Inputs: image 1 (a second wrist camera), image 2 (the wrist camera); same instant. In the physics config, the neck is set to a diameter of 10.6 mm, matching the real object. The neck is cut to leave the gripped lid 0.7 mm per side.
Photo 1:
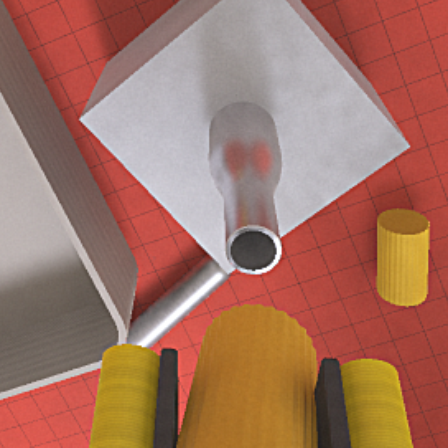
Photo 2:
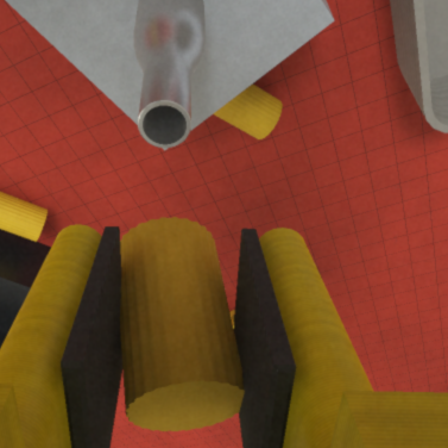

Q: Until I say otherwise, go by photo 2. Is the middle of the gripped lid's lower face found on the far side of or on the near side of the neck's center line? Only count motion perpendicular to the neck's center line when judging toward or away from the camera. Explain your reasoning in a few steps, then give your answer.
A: Photo 2: leading end at [165, 252], neck at [164, 125]
Photo 1: leading end at [258, 355], neck at [253, 250]
Let g be the gap along the axis, d the offset away from photo 2's camera, and s the offset to the right in photo 2
s ≈ 1.3 mm
In photo 2 it looks 19.5 mm out along the axis: 0.54 g + 0.84 d - 0.01 s = 19.5
In photo 1 it looks 14.2 mm out along the axis: 0.55 g - 0.82 d - 0.15 s = 14.2
Solving: g = 31.0 mm, d = 3.3 mm
Answer: far side
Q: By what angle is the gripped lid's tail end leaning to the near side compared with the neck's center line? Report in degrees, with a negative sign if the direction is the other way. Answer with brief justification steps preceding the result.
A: Leading end at [165, 252]
20 mm back along its center line: [180, 361]
If it were straight, that would be at [161, 356]
The difference has a component of 5.5 px to the far side
At about 3.89 px/mm, that's 5.5 / 3.89 = 1.4 mm
Its tail end leans asin(1.4 / 20) = 4° that way, so its leading end points to the near side
Answer: -4
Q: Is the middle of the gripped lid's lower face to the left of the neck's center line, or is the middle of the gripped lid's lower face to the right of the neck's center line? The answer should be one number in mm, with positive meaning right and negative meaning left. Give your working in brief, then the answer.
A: Leading end at [165, 252], neck at [164, 125]
Gap along the axis ≈ 31.0 mm
Pushed straight on, it lands at [170, 140]
Its miss has a component of 6.4 px right
Scale that way ≈ 5.04 px/mm
Offset = 6.4 / 5.04 = 1.3 mm
Answer: +1.3
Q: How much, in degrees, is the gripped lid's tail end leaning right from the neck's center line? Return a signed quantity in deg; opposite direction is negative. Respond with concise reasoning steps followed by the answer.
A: Leading end at [165, 252]
20 mm back along its center line: [180, 361]
If it were straight, that would be at [161, 356]
The difference has a component of 20.2 px right
At about 7.19 px/mm, that's 20.2 / 7.19 = 2.8 mm
Its tail end leans asin(2.8 / 20) = 8° that way, so its leading end points left
Answer: +8
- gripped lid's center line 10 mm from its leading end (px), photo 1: [252, 405]
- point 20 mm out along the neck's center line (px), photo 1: [260, 323]
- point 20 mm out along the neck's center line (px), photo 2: [160, 191]
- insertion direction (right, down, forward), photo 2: [0.02, -0.77, 0.64]
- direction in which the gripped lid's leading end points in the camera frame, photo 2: [-0.12, -0.81, 0.57]
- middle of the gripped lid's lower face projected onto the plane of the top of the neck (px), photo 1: [248, 234]
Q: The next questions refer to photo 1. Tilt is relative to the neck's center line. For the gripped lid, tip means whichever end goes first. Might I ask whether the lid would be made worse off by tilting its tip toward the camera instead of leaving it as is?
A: No
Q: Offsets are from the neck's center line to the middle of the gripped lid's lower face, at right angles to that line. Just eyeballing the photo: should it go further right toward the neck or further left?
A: It should go further right.
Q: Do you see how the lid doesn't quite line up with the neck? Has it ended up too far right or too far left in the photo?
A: It's ended up too far left.
